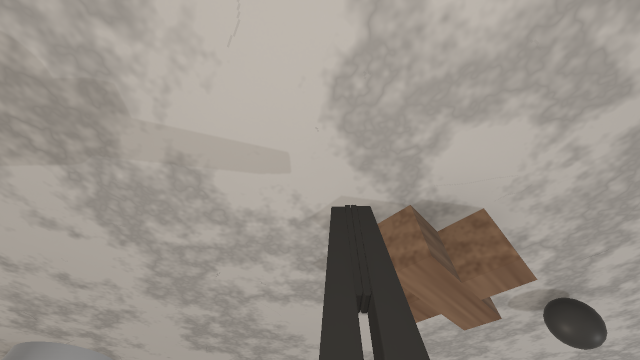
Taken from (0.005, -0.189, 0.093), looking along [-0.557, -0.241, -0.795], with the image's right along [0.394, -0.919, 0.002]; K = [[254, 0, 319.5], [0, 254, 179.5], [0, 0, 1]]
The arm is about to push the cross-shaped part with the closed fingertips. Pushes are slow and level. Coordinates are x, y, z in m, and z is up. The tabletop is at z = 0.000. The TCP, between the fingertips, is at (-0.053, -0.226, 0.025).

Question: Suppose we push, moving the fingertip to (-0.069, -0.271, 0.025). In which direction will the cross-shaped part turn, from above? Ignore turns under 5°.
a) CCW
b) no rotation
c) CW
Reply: b

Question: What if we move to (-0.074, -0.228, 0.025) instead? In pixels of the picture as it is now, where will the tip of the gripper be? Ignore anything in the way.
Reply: (331, 248)

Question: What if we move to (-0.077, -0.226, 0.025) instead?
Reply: (324, 250)

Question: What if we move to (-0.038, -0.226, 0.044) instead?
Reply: (380, 228)
